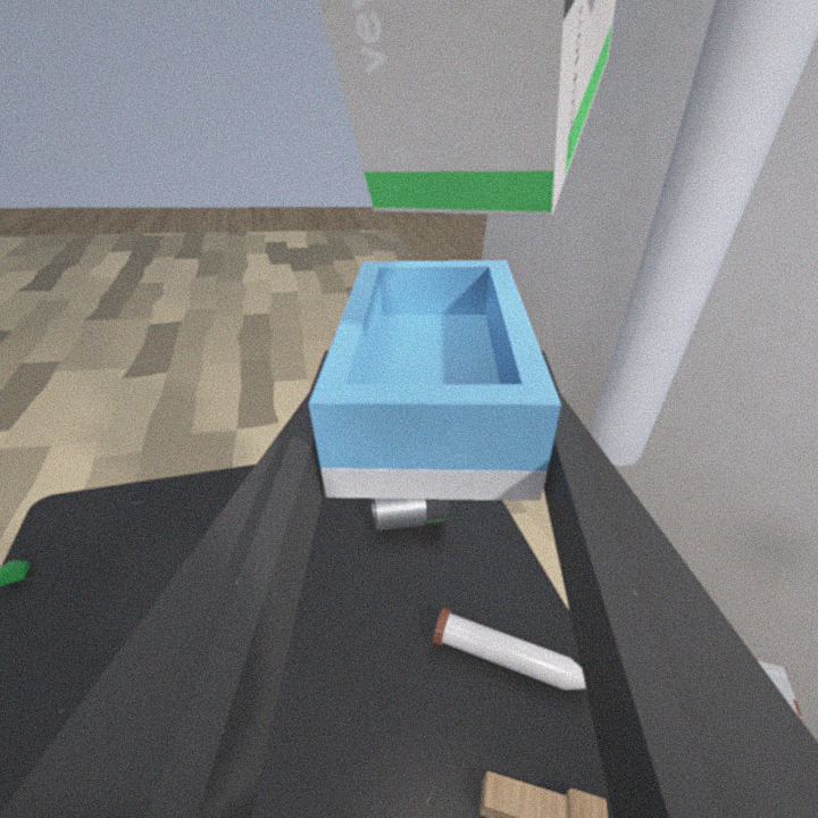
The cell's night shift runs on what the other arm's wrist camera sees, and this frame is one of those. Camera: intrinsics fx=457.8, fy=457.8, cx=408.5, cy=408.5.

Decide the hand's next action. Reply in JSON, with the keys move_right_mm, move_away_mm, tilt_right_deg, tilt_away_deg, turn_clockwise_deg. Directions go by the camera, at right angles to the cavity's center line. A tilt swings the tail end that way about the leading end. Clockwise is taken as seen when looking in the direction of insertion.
{"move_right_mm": -12.9, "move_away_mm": -0.1, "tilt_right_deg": 8, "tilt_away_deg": 17, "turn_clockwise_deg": -21}

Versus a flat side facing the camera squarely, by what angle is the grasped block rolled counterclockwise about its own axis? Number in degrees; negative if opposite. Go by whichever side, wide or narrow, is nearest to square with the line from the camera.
-15
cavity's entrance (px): [433, 312]
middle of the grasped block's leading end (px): [504, 126]
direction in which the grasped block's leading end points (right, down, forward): [0.19, 0.60, 0.77]

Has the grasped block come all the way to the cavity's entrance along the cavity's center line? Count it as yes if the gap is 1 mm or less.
no
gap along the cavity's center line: 37 mm
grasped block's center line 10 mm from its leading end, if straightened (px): [510, 58]
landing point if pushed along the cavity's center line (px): [489, 313]
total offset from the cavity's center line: 13 mm
